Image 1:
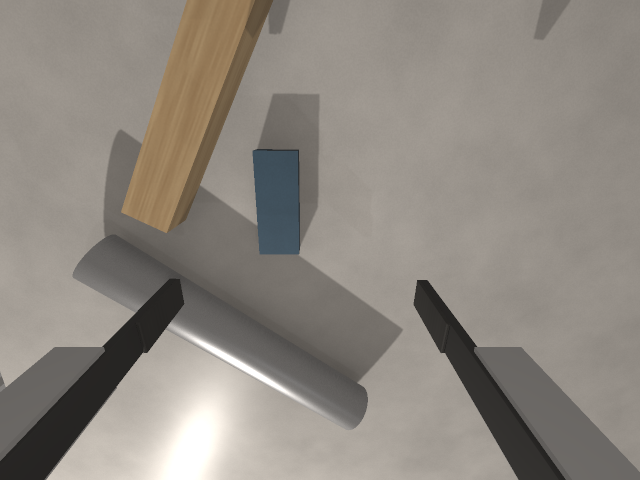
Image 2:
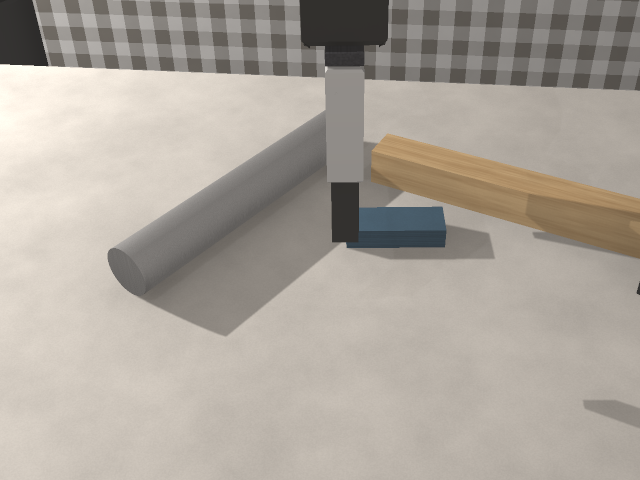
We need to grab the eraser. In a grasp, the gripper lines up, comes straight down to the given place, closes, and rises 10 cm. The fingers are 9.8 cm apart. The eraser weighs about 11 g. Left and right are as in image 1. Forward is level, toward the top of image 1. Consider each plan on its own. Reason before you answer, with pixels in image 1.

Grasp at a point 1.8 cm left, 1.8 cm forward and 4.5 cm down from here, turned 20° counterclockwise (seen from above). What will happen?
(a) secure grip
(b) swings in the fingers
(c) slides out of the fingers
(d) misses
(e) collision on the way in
Open fingertips: [189, 248] and [355, 190]
Their height above the table: 0.3 cm
Way in: clear.
The fingers overlap it by 0.8 cm from their tips.
Width at the pads: 2.6 cm
Once gripped, the pads press on it head-on.
Weight: about 11 g
Center of mass: [278, 203], 0.8 cm horizontally from the middle of where it's gripped
The pads can hold that.
Answer: a

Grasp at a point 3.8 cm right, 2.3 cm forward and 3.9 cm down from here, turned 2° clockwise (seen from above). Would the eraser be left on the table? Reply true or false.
Open fingertips: [280, 209] and [466, 217]
Their height above the table: 1.0 cm
Way in: a finger hits the eraser at [278, 221].
Answer: true

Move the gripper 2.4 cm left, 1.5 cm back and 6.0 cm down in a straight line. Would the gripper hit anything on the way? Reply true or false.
Path of the gripper's tip: [299, 291] to [267, 262]
Height above the table: 4.9 cm to -1.1 cm
After 3.7 cm, a finger hits the steel rod at [180, 281].
Answer: true

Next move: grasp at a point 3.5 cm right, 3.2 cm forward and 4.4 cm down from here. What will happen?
Open fingertips: [275, 193] and [461, 195]
Their height above the table: 0.5 cm
Way in: a finger hits the eraser at [272, 207].
Answer: A finger hits the eraser on the way in.

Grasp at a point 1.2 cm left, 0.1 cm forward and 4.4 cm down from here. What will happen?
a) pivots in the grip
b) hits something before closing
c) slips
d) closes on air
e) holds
Open fingertips: [195, 247] and [369, 248]
Their height above the table: 0.4 cm
Way in: clear.
The fingers overlap it by 0.8 cm from their tips.
Width at the pads: 2.0 cm
Once gripped, the pads press on it head-on.
Weight: about 11 g
Center of mass: [278, 203], 2.5 cm horizontally from the middle of where it's gripped
The pads can hold that.
Answer: e
